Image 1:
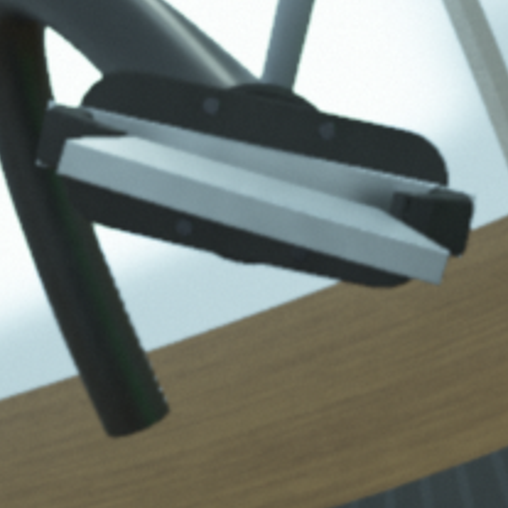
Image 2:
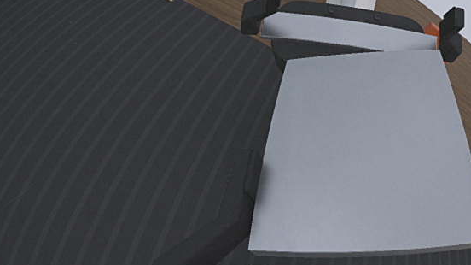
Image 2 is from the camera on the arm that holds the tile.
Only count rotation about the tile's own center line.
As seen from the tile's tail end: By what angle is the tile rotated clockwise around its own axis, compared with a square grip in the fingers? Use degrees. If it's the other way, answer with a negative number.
-4.1

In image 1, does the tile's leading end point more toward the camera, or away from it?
Toward

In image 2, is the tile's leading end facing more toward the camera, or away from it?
Away

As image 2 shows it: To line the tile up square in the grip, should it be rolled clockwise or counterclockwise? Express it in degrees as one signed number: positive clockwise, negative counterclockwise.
4.1
